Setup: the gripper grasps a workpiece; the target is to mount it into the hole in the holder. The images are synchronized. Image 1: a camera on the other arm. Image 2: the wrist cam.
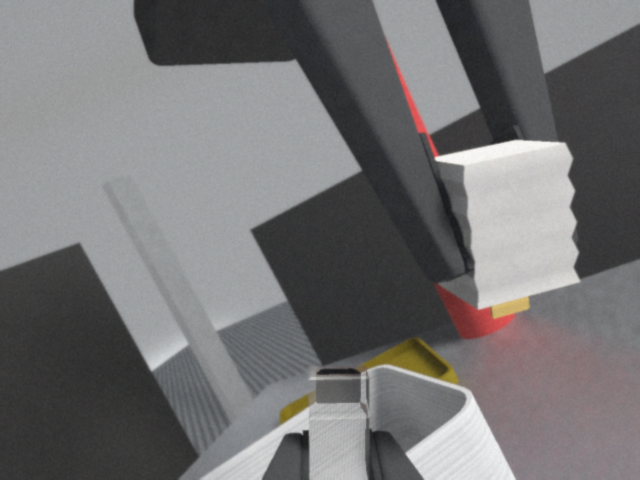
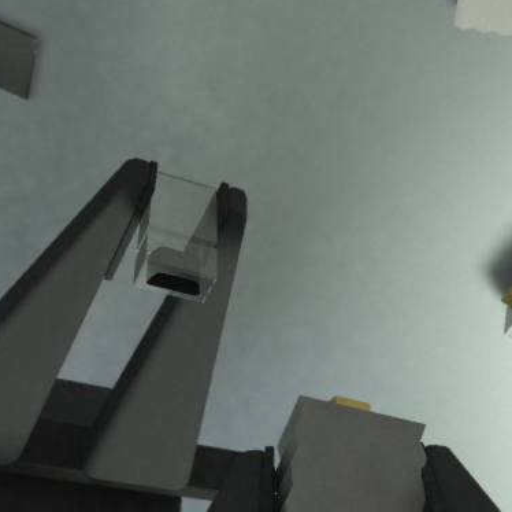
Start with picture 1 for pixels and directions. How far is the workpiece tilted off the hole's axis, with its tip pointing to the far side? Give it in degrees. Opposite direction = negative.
+8

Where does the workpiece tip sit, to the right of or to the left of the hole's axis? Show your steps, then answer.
Tip at (508, 311), hole at (338, 371)
Gap along the axis ≈ 12.5 mm
Pushed straight in, it lands at (505, 376)
Its miss has a component of 167.9 px right
Scale that way ≈ 5.29 px/mm
Offset = 167.9 / 5.29 = 31.7 mm
So: Right

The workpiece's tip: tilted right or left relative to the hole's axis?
Right

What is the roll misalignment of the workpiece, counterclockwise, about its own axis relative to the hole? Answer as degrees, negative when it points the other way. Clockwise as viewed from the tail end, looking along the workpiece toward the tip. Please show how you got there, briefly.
Across its tip, its midline runs from (489, 317) to (526, 307)
Matched to the hole, that would run from (488, 315) to (528, 308)
So it's rolled about 12° counterclockwise
So: +12
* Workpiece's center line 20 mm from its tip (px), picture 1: (497, 208)
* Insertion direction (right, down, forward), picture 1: [0.01, 0.99, 0.13]
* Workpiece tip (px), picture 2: (351, 403)
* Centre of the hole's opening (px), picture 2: (175, 283)
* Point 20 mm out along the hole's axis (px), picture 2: (169, 391)
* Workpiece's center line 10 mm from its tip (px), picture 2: (347, 460)
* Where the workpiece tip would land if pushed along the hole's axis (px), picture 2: (340, 341)
